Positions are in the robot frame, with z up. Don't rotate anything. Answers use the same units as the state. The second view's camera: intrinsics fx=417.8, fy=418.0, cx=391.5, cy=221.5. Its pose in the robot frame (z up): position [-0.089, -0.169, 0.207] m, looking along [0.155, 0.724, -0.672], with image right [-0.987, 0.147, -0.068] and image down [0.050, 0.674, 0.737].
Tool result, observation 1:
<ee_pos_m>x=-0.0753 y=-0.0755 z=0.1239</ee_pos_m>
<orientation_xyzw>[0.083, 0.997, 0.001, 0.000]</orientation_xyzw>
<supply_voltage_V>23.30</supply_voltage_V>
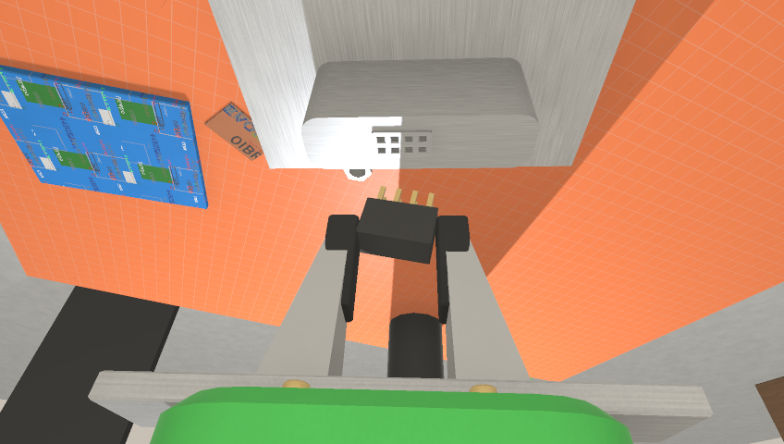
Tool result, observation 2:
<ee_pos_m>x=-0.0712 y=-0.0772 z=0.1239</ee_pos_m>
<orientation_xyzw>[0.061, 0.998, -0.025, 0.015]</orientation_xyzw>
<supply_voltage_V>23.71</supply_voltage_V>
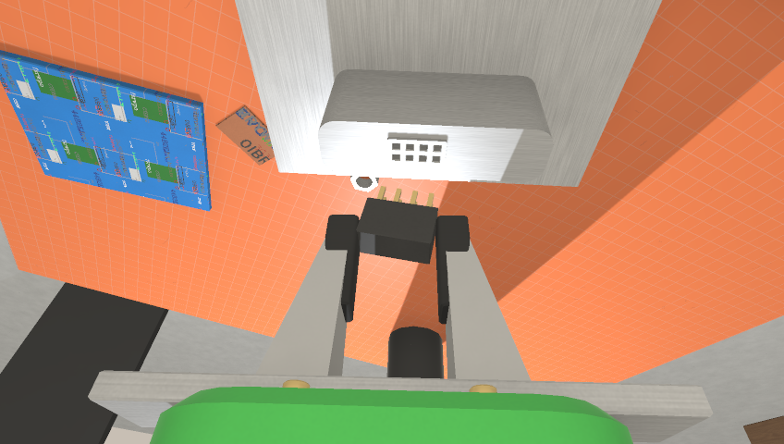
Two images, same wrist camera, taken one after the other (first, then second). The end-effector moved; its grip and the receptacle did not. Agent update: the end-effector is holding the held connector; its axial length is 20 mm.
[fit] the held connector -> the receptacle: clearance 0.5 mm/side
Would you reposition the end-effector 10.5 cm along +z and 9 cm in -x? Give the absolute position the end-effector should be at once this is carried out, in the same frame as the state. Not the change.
x=-0.1612 y=-0.0772 z=0.2289
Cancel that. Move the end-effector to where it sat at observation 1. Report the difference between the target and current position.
x=-0.0041 y=0.0017 z=0.0000
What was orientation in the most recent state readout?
[0.061, 0.998, -0.025, 0.015]
